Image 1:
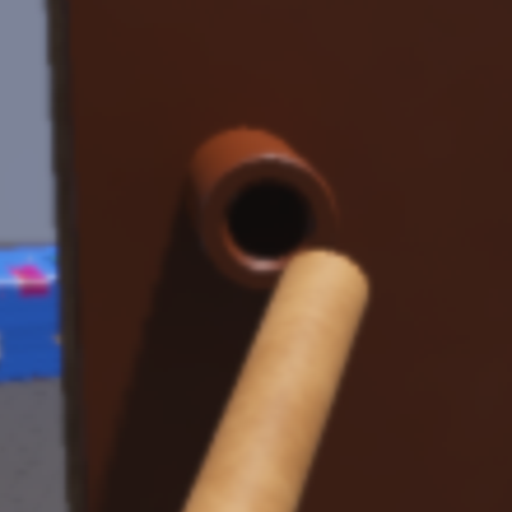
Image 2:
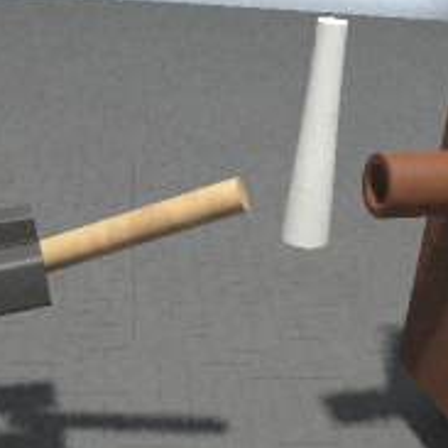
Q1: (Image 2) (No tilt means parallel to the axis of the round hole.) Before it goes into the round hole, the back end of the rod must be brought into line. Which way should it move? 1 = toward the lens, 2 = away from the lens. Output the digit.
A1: 1

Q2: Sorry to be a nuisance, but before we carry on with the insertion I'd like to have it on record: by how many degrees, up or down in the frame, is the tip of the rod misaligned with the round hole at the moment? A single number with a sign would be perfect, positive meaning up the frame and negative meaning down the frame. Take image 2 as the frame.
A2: +15°

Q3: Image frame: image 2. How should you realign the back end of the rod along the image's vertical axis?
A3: Tilt it up

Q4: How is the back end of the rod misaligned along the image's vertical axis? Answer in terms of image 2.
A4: Tilted down

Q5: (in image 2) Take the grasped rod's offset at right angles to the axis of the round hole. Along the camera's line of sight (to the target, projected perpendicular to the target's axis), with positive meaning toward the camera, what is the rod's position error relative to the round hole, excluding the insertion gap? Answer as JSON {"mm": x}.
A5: {"mm": 1}

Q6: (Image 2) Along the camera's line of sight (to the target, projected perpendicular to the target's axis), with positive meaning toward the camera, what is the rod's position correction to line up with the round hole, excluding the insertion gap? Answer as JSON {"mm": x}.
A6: {"mm": -1}

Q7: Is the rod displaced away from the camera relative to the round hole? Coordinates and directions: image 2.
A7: No

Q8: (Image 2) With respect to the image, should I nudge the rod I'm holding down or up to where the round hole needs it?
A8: up

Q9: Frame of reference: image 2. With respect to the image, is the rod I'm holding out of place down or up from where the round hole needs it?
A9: down

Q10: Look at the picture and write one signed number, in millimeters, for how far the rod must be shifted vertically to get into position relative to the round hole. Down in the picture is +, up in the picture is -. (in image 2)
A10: -1 mm
